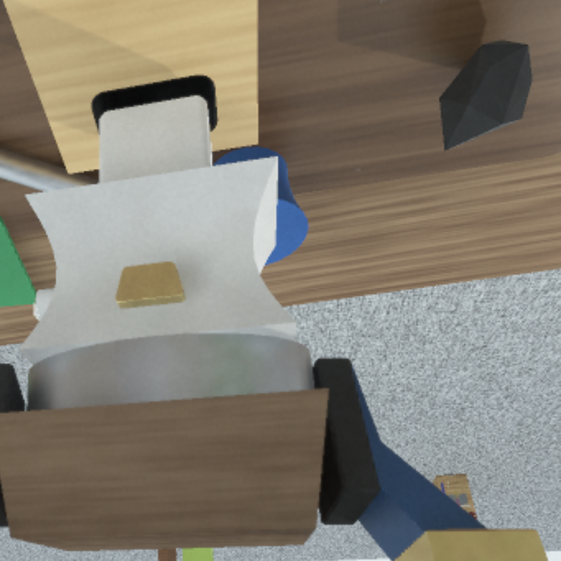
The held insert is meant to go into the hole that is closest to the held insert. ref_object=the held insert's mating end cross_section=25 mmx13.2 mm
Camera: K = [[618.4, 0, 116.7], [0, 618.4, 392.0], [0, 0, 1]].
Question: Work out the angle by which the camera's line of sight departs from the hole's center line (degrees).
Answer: 41°

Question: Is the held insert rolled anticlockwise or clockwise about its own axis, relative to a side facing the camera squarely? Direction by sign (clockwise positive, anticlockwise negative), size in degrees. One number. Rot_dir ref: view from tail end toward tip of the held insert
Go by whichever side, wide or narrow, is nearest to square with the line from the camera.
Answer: -8

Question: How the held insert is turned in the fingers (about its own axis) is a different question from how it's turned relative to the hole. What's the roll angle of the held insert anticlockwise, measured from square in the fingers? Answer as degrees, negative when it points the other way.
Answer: 10

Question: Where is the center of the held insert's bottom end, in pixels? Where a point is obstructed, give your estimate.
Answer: (155, 123)

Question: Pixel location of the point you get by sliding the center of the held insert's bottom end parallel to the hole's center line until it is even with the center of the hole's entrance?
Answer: (155, 114)

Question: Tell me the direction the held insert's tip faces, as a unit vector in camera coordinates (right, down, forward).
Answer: [-0.01, -0.95, 0.31]

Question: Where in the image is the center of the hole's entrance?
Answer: (155, 114)

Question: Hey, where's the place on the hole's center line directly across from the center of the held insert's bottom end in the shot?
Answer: (155, 123)

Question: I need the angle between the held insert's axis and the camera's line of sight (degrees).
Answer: 48°

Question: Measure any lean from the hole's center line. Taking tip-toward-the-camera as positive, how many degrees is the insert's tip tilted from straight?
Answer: 7 degrees

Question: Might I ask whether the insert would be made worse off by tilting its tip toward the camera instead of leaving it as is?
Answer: Yes

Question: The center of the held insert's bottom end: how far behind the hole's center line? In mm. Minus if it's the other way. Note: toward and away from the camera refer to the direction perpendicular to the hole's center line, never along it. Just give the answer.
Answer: -0.1
